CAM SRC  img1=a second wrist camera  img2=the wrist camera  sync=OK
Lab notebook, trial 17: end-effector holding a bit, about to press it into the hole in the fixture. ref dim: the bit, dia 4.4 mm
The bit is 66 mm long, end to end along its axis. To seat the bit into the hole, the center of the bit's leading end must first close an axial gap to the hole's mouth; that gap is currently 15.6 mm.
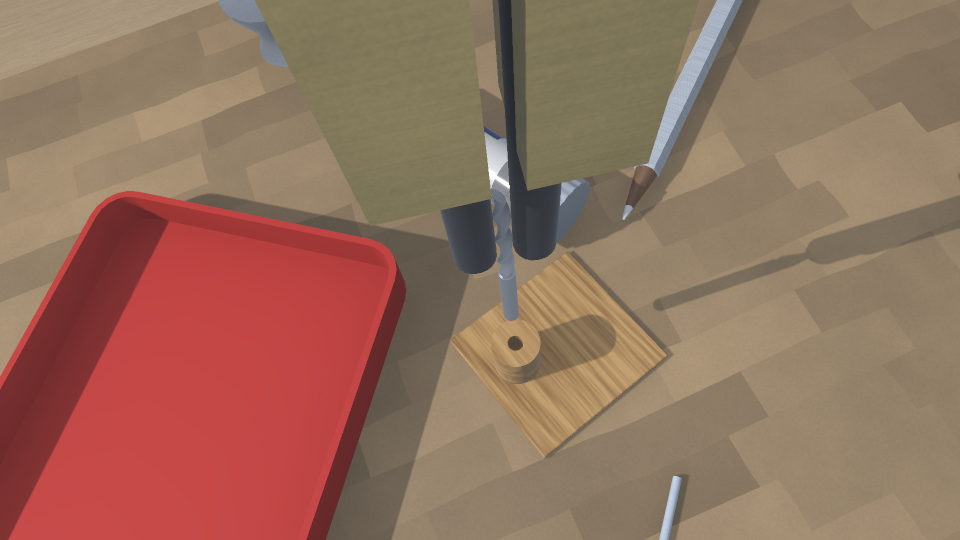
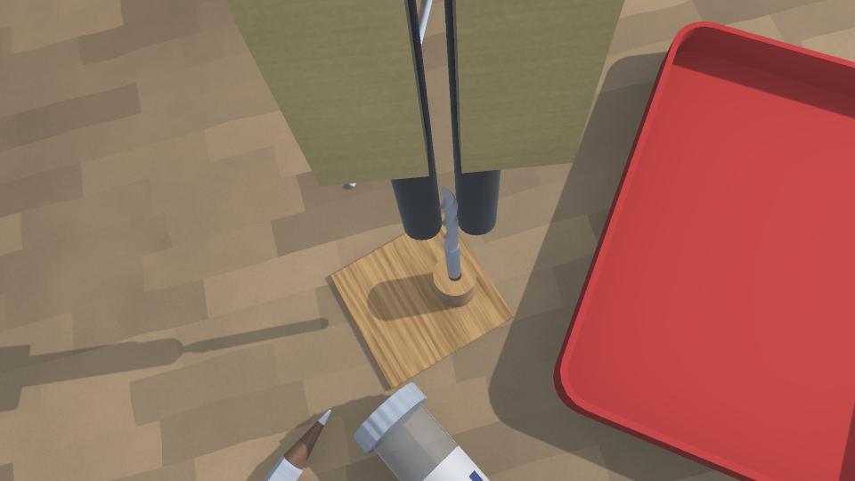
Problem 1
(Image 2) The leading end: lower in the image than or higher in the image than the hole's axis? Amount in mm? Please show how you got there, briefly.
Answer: Leading end at (454,272), hole at (454,274)
Gap along the axis ≈ 15.6 mm
Pushed straight in, it lands at (455,284)
Its miss has a component of 9.6 px toward the bottom of the picture
Scale that way ≈ 2.74 px/mm
Offset = 9.6 / 2.74 = 3.5 mm
So: Lower, 3.5 mm

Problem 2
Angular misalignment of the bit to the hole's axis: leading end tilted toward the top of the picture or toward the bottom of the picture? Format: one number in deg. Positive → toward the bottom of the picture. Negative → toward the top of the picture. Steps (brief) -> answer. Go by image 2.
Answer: Leading end at (454,272)
50 mm back along its center line: (449,219)
If it were straight, that would be at (449,219)
The difference has a component of 0.0 px toward the bottom of the picture
At about 3.76 px/mm, that's 0.0 / 3.76 = 0.0 mm
Its rear end leans asin(0.0 / 50) = 0° that way
So: 0
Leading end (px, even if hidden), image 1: (511,314)
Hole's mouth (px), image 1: (515,342)
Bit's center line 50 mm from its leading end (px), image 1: (502,233)
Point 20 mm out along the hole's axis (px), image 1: (513,320)
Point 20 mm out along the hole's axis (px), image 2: (453,258)
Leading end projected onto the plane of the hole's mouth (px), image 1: (513,332)

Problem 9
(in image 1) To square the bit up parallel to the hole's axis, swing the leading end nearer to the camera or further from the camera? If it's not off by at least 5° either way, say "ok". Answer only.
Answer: ok
